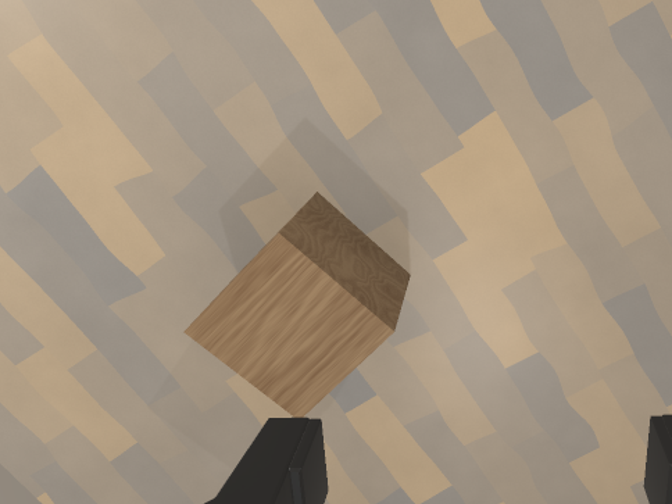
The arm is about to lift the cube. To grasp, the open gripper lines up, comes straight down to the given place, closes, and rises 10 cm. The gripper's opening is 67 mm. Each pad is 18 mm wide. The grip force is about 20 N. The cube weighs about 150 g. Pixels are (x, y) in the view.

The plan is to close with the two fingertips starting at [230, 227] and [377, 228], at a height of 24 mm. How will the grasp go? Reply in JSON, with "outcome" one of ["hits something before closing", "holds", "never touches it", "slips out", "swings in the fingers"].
{"outcome": "slips out"}
